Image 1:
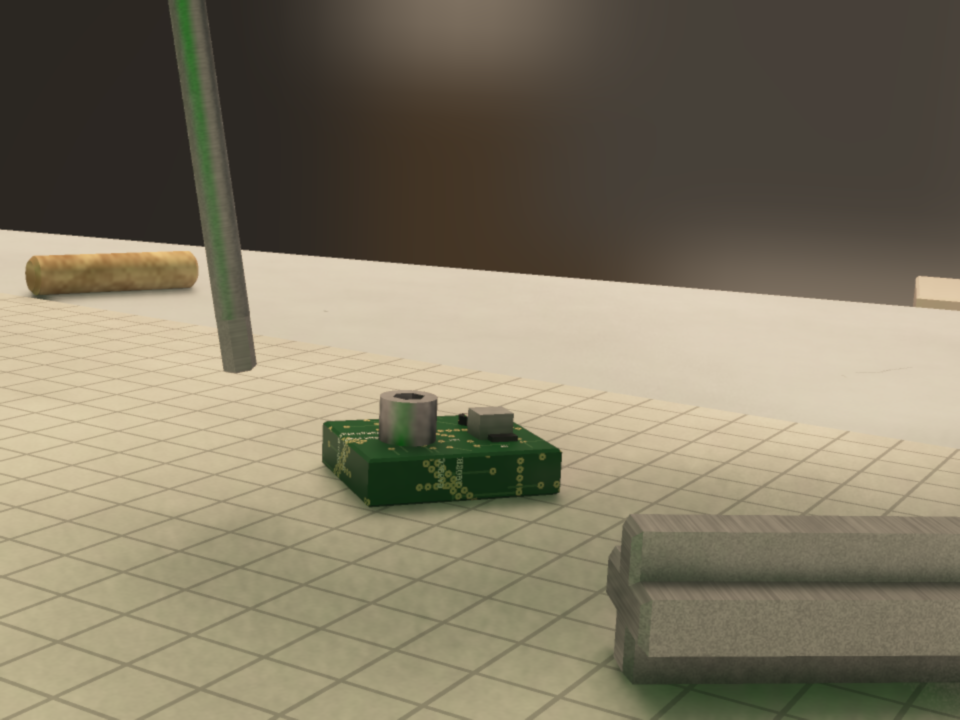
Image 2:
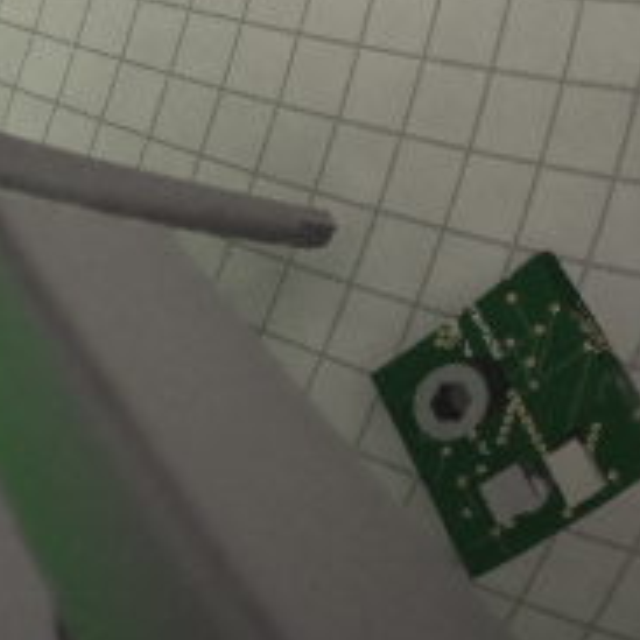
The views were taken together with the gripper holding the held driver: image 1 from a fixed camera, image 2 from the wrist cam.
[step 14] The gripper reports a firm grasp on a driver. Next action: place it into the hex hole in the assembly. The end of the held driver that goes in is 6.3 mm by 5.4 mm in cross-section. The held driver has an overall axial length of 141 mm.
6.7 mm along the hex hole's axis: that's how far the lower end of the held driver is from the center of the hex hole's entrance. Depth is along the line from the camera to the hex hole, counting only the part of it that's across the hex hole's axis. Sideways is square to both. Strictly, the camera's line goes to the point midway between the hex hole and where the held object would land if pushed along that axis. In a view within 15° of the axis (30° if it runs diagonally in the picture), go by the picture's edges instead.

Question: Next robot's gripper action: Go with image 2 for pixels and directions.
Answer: Swing the driver's back end 9° toward the bottom of the picture and 3° to the near side, pivoting on its leading end. Shift the driver 30.5 mm toward the bottom of the picture and 13.9 mm to the near side. Then guide it straight in.
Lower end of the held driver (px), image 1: x=240, y=369
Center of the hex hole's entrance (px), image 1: x=408, y=396
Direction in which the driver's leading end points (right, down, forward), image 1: [0.10, 0.97, 0.23]
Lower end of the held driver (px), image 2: x=320, y=230
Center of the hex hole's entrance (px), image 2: x=450, y=402
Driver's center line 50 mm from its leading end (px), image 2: x=92, y=184
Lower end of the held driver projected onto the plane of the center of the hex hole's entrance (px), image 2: x=340, y=228
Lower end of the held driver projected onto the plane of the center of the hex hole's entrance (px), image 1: x=240, y=405
